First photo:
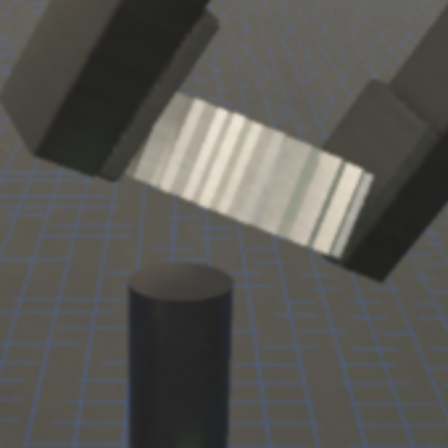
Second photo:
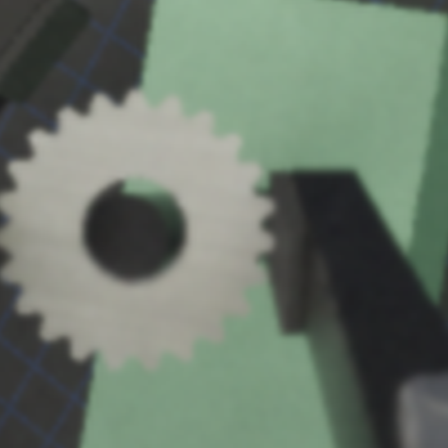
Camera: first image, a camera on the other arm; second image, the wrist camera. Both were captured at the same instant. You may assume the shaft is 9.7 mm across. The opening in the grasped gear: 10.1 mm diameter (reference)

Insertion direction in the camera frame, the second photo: [0.43, 0.08, 0.90]

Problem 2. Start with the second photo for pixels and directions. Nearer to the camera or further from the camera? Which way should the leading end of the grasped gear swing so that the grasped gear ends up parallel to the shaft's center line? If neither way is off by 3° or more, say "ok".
Nearer

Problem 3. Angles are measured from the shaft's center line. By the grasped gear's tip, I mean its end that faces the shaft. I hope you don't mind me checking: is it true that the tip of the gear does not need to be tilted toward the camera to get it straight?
No
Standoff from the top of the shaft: 0.006 m
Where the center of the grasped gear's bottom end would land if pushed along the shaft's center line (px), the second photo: x=161, y=226
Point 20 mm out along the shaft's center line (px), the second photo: x=28, y=250
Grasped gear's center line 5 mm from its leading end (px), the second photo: x=134, y=230
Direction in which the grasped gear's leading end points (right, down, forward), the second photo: [0.00, 0.10, 1.00]
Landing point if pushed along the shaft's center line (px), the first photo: x=208, y=268
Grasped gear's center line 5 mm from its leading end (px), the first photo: x=230, y=153
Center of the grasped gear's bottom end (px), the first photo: x=210, y=204
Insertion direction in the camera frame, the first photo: [-0.04, 0.89, 0.46]

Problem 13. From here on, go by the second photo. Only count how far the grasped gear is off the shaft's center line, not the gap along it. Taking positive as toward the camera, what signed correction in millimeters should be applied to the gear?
-4 mm

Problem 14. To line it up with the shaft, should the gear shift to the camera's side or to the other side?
the other side
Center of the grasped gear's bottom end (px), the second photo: x=134, y=228
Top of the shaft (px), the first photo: x=180, y=280
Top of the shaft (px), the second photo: x=125, y=239
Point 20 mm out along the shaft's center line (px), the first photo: x=185, y=64
